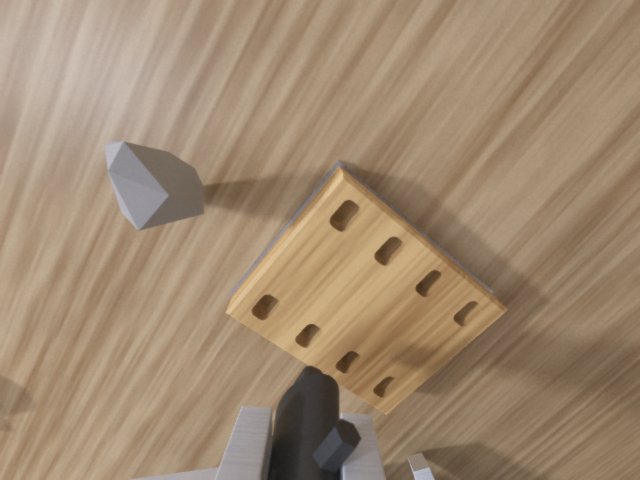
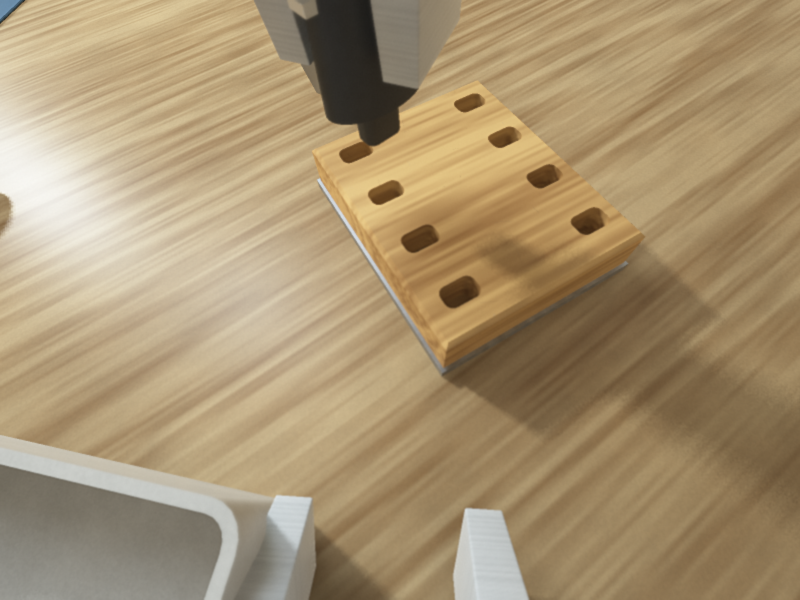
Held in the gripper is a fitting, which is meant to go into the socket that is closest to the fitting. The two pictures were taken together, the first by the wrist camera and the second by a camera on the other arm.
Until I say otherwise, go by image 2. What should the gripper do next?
Turn the fitting 10° clockwise, as seen from its tail end. Then guide it straight in.

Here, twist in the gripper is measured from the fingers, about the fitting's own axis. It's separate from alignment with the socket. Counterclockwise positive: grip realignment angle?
+26°
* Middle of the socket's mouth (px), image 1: [308, 336]
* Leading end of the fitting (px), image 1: [308, 378]
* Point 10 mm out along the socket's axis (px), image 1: [308, 353]
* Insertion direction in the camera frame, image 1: [-0.02, -0.36, 0.93]
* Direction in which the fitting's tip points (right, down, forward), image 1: [0.02, -0.35, 0.94]
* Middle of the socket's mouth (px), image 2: [386, 192]
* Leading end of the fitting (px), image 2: [380, 133]
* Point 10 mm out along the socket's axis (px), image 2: [383, 168]
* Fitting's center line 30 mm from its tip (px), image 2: [362, 6]
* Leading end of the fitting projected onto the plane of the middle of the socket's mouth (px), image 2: [386, 192]
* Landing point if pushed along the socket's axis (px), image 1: [308, 335]
